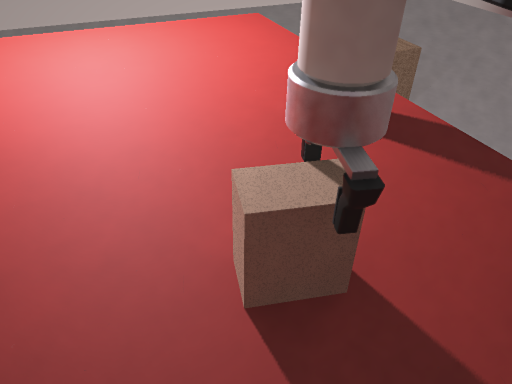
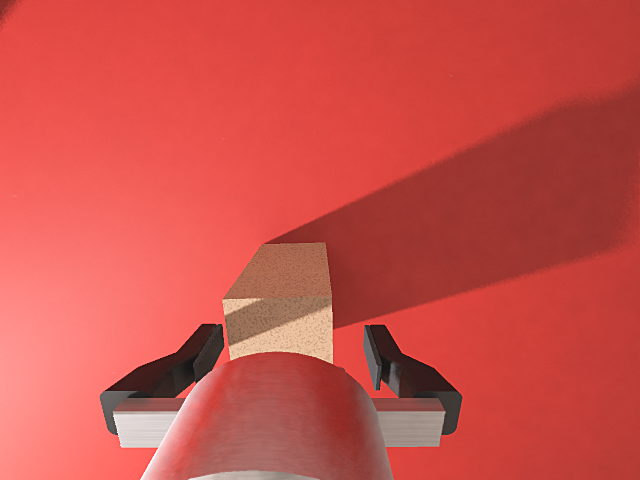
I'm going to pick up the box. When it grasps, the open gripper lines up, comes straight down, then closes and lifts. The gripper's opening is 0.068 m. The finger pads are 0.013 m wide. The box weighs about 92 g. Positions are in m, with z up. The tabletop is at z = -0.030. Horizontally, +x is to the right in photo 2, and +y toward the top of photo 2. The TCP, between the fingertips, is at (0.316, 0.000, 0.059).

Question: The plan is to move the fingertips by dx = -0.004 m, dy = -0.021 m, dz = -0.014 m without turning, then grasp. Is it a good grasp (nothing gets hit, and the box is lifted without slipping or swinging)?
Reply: Yes

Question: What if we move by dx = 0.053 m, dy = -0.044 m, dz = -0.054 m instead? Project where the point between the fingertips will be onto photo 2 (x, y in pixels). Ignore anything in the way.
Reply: (374, 341)

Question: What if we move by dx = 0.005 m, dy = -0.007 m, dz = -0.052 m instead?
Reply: (307, 298)

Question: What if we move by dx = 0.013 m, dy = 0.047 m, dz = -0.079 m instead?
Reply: (318, 213)

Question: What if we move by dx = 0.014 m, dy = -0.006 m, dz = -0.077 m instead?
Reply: (320, 281)

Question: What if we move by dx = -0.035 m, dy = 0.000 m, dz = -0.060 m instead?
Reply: (251, 283)

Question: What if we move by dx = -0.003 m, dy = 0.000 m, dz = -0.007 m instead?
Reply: (289, 326)

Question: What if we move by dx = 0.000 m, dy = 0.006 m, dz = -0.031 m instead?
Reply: (297, 294)

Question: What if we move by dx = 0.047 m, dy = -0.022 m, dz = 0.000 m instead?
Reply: (386, 371)
